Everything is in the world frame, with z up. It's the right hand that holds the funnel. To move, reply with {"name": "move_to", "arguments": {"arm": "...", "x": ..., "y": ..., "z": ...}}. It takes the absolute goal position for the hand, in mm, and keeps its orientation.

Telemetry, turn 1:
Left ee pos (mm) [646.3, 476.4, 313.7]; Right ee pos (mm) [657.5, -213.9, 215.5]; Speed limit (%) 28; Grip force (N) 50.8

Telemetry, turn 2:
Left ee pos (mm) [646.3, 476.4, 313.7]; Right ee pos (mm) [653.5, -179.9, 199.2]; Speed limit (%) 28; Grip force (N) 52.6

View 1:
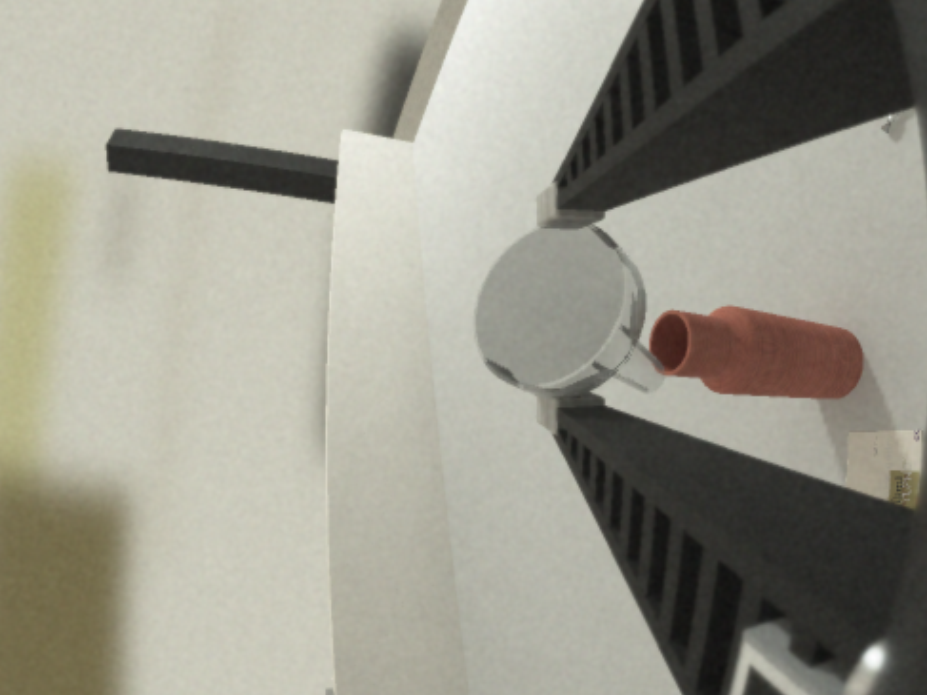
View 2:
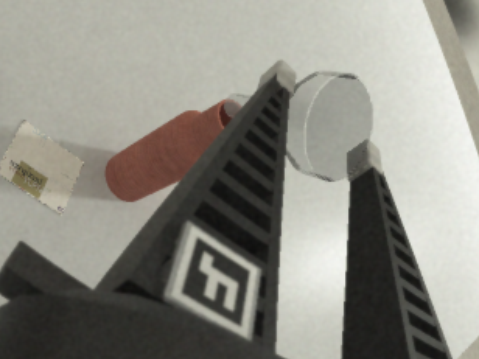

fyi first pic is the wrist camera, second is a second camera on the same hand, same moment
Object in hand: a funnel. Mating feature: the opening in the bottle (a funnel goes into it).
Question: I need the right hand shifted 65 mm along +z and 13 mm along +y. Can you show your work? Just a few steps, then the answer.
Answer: Now at [653.5, -179.9, 199.2]
Move by [0.0, 13.0, 65.0]
x: 653.5 + 0.0 = 653.5
y: -179.9 + 13.0 = -166.9
z: 199.2 + 65.0 = 264.2
So: {"name": "move_to", "arguments": {"arm": "right", "x": 653.5, "y": -166.9, "z": 264.2}}
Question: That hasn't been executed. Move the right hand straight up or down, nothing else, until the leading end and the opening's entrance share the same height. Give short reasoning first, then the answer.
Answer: Now at [653.5, -179.9, 199.2]
Move by [0.0, 0.0, -15.4]
x: 653.5 + 0.0 = 653.5
y: -179.9 + 0.0 = -179.9
z: 199.2 - 15.4 = 183.8
So: {"name": "move_to", "arguments": {"arm": "right", "x": 653.5, "y": -179.9, "z": 183.8}}
